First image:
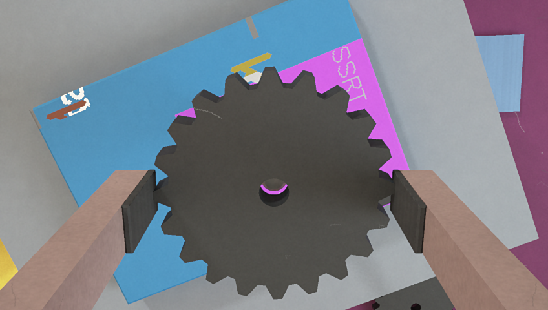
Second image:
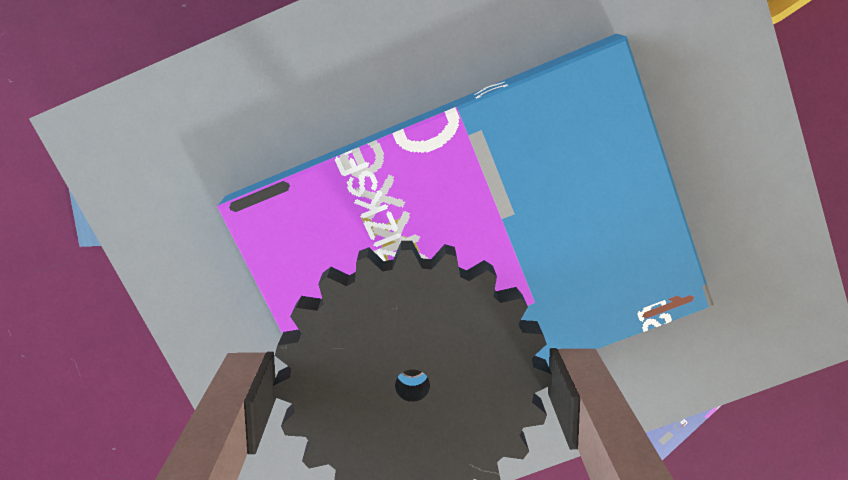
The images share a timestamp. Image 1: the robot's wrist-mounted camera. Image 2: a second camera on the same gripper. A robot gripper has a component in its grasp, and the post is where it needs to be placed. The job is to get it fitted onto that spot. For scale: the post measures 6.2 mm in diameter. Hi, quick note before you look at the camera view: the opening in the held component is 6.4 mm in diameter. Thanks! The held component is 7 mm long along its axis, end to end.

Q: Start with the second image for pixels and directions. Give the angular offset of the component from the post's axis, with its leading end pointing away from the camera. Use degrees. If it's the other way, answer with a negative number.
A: 4
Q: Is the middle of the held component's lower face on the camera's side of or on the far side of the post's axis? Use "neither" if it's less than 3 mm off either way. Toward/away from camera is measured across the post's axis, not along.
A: neither
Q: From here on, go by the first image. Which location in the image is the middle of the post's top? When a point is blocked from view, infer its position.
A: (274, 179)
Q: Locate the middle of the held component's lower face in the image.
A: (273, 181)
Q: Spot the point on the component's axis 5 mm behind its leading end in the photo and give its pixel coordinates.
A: (273, 188)
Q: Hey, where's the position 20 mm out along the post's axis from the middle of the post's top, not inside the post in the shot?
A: (274, 205)
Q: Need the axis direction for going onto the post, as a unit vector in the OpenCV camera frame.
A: [0.00, -0.21, 0.98]
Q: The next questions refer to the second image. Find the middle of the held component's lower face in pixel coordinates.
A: (412, 370)
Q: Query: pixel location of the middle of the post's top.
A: (412, 365)
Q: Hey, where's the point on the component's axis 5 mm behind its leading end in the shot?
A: (412, 380)
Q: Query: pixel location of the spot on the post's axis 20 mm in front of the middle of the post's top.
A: (412, 418)
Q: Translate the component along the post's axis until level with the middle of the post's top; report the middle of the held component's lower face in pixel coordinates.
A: (412, 365)
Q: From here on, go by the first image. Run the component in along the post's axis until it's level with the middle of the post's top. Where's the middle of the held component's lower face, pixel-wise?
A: (273, 178)
